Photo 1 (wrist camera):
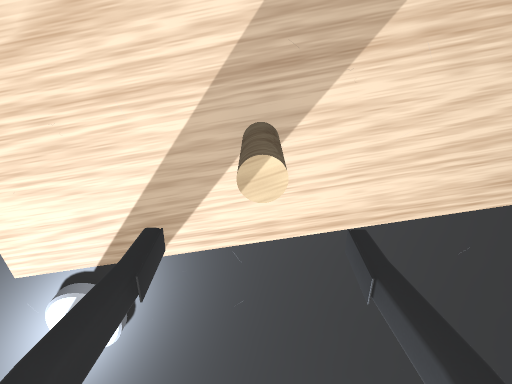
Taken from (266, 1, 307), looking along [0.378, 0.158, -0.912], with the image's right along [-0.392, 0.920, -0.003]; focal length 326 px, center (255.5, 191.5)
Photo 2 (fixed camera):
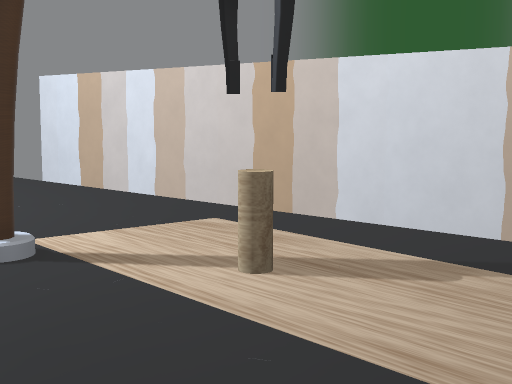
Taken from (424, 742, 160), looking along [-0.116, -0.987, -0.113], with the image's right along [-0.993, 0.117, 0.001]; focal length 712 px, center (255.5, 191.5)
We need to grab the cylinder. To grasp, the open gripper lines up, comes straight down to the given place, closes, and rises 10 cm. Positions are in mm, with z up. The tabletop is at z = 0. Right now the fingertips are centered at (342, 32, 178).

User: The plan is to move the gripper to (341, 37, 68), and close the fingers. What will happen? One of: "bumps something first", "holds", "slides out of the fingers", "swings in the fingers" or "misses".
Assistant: holds
